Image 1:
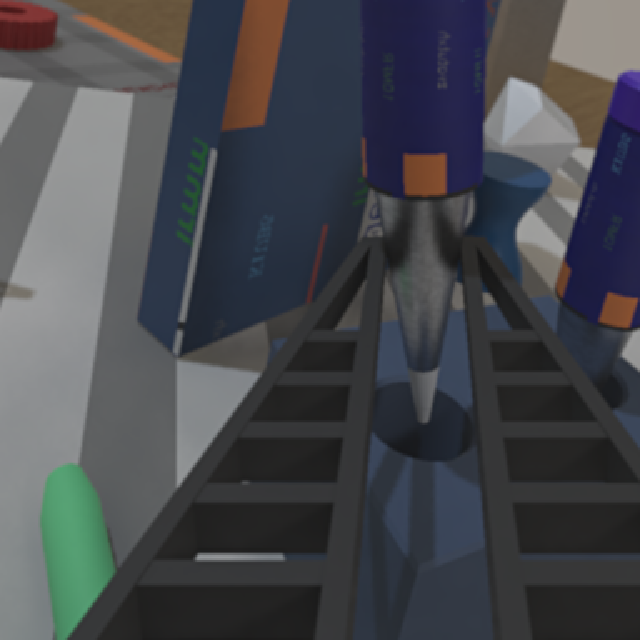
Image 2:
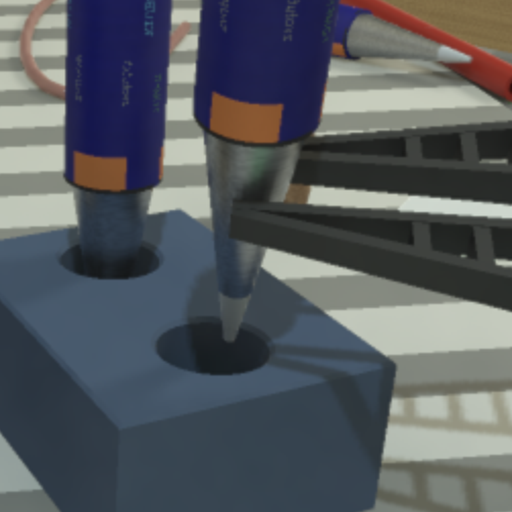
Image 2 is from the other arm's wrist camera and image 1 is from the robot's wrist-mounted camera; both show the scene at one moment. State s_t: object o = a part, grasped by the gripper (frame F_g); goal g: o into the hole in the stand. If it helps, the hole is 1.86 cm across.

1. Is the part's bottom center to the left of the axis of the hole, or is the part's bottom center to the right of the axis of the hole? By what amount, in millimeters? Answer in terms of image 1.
right, 0.6 mm
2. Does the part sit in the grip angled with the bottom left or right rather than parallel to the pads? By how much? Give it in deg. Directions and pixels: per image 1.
0 degrees
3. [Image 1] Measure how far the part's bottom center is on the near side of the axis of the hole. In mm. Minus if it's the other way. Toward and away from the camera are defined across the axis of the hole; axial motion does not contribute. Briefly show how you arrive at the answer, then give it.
Image 1: bottom at (423, 419), hole at (420, 415)
Image 2: bottom at (229, 338), hole at (212, 344)
Let g be the gap along the axis, d the offset away from image 1's camera, and s the offset to the right in image 1
s ≈ 0.6 mm
In image 1 it looks -0.5 mm out along the axis: 0.8 g + 0.6 d = -0.5
In image 2 it looks 2.6 mm across the axis (right is positive): -0.98 d + 0.19 s = 2.6
Solving: g = 1.3 mm, d = -2.5 mm
Answer: 2.5
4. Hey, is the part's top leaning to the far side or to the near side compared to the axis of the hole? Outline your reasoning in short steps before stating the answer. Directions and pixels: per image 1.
If it were straight, the part would be seen about 53° from end-on
It's seen about 50° from end-on
Its top leans 53 - 50 = 3° to the near side, so its bottom points to the far side
Answer: near side
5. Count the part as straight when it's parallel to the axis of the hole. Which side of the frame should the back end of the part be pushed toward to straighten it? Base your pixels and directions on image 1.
Right
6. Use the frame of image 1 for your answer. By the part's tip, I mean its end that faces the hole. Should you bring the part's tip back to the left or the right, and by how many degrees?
The left, 13°
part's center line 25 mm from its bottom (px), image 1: (423, 281)
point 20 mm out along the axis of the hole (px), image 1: (449, 309)
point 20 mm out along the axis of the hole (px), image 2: (221, 232)
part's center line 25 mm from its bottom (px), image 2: (244, 214)
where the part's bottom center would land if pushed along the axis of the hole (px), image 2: (228, 345)
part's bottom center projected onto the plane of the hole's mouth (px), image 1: (421, 426)
